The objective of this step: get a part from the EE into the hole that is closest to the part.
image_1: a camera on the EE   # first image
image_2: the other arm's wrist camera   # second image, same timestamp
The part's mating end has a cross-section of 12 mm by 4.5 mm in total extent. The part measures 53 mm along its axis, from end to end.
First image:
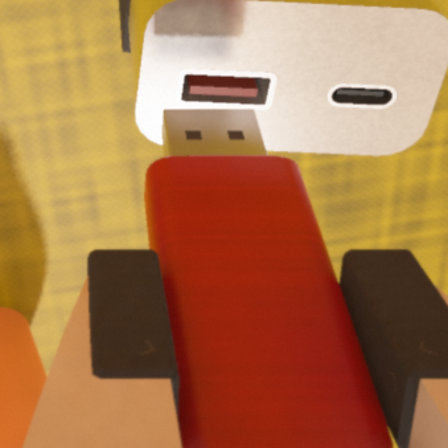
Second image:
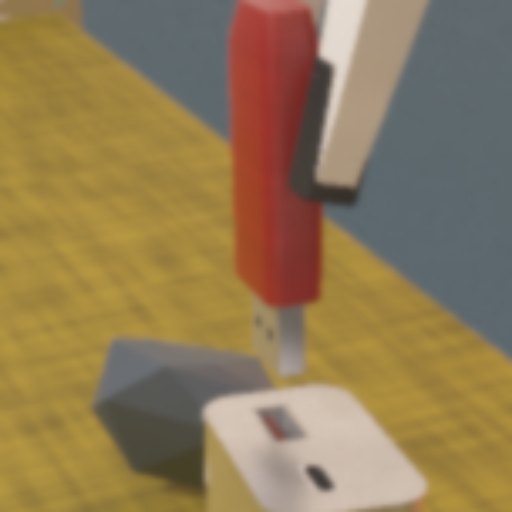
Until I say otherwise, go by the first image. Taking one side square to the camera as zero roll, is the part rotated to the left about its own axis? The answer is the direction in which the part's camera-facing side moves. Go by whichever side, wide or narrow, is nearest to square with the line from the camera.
No
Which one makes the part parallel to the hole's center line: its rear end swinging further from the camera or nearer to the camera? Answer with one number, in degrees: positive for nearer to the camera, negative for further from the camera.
1
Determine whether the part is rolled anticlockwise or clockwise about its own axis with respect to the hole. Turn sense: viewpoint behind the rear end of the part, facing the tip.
Anticlockwise
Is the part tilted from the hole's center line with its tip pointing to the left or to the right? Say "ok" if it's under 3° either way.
ok
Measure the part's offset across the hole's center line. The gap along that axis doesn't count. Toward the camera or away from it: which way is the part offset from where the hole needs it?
Toward
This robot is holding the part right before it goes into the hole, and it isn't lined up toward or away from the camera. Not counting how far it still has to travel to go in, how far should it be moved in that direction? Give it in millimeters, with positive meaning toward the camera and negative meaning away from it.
-2.1 mm
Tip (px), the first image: [207, 121]
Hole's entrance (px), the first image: [225, 89]
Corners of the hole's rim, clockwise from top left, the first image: [184, 73], [271, 77], [265, 105], [180, 101]
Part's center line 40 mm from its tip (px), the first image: [265, 389]
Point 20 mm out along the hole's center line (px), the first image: [248, 183]
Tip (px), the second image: [278, 360]
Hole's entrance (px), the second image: [280, 423]
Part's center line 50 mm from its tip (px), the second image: [274, 25]
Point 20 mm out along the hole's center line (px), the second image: [280, 302]
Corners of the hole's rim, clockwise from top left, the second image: [254, 409], [283, 405], [306, 437], [277, 441]
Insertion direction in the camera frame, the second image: [0.02, 0.86, 0.51]
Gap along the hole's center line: 9.0 mm
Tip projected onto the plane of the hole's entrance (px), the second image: [278, 412]
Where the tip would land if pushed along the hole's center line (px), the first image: [199, 82]
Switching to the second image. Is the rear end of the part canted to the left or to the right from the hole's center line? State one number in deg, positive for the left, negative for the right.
1
